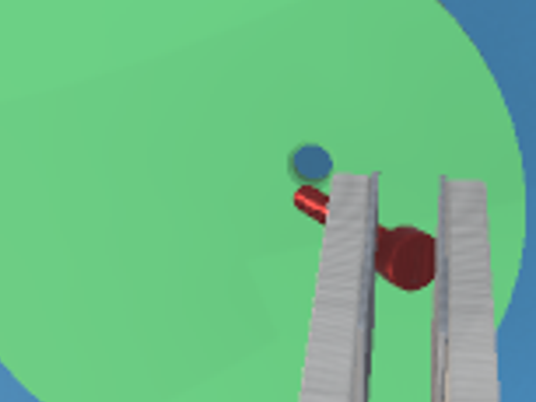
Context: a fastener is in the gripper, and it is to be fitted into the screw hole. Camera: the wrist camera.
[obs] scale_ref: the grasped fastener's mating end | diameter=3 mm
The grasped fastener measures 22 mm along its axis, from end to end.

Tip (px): (305, 197)
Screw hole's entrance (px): (311, 165)
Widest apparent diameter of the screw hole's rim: 41 px
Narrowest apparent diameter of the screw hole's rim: 38 px
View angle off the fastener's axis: 31 degrees
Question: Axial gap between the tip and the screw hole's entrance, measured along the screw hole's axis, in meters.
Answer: Can't tell exactly when looking along the axis: probably 0.0000 to 0.0090 m. A look from the side would help.
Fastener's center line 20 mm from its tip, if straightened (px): (286, 250)
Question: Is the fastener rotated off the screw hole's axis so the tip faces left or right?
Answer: Left
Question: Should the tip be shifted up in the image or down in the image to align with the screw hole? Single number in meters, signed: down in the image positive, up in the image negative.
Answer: -0.0025
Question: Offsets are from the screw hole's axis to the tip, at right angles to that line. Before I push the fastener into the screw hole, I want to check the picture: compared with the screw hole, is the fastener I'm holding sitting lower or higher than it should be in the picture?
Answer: lower
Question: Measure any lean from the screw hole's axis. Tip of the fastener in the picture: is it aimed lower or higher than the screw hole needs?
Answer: higher
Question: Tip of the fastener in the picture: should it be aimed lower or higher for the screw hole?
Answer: lower
